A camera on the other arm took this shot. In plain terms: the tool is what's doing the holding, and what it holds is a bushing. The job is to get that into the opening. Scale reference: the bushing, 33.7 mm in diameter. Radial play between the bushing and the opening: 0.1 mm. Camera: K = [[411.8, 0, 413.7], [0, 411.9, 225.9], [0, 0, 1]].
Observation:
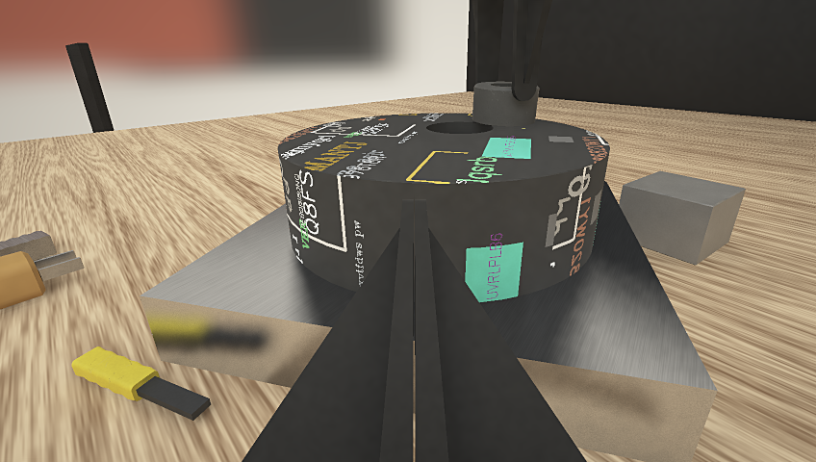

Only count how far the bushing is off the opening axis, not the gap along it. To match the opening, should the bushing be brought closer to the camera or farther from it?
Closer
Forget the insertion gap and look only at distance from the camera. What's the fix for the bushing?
Move it toward the camera.
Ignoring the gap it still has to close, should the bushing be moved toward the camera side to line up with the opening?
Yes
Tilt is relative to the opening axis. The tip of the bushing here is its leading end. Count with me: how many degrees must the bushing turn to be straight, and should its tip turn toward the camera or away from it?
2 degrees, toward the camera.
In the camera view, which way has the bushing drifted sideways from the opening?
To the right
